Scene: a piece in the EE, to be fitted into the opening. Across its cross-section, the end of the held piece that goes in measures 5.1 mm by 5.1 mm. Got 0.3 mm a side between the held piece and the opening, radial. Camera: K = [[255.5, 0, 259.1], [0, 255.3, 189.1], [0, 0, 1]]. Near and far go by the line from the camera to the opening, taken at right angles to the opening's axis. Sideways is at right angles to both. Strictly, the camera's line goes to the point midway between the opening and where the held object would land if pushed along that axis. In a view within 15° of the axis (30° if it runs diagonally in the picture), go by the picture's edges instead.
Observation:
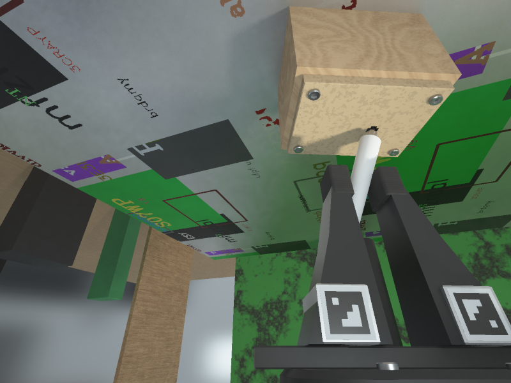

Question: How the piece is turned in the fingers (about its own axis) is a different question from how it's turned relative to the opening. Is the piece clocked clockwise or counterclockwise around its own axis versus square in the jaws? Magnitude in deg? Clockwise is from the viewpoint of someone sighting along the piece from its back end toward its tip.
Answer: Hard to tell from this view: somewhere between 13 degrees counterclockwise and 51 degrees counterclockwise. I'd look again from closer, or from another side.

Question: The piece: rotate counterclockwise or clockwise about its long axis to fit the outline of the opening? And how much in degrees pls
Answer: Hard to tell from this view: somewhere between 45 degrees clockwise and 7 degrees clockwise. I'd look again from closer, or from another side.

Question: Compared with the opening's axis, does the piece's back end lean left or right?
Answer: Left

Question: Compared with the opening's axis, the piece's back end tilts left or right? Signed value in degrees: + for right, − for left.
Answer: -23

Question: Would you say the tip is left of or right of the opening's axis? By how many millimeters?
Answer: 0.0 mm

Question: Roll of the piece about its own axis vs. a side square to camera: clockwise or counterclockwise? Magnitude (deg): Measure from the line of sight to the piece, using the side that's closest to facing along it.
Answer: Can't tell exactly from this view: probably between 20 degrees clockwise and 18 degrees counterclockwise. A closer look or another angle would help.
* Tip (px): (372, 131)
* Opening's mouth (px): (372, 130)
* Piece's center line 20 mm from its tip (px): (364, 164)
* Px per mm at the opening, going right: 2.1
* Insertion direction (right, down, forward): [0.00, -0.86, 0.51]
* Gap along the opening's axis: 1.1 mm
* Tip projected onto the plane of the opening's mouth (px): (372, 130)
